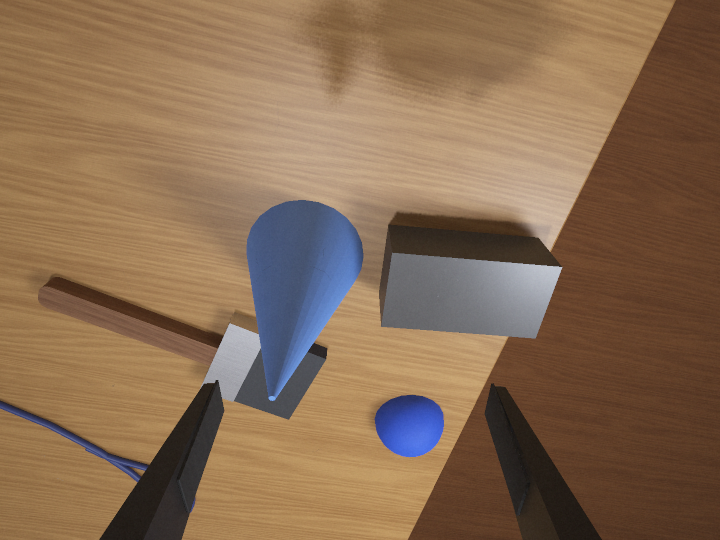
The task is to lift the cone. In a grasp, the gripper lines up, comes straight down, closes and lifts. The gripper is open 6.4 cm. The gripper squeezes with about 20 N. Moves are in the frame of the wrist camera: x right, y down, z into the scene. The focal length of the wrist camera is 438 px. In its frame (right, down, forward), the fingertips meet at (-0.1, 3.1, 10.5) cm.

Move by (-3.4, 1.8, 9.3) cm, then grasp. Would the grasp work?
No

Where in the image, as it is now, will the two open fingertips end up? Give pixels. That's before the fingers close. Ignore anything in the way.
(212, 376) and (353, 378)

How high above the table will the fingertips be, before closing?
10.0 cm
